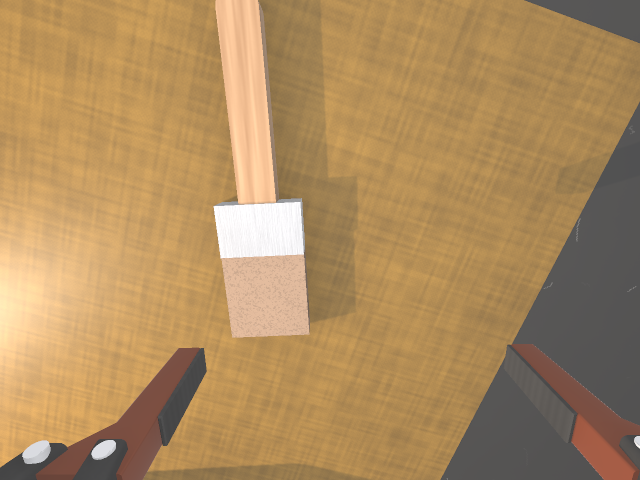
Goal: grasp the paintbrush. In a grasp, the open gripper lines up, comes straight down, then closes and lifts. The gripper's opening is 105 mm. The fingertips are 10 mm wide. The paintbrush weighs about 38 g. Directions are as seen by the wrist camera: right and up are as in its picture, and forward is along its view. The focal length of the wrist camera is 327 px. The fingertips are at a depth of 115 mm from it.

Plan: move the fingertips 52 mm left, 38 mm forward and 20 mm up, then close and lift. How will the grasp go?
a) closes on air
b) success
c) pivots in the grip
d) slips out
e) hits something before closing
a

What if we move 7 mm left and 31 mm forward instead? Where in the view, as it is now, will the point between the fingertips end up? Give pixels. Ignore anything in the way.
[331, 332]
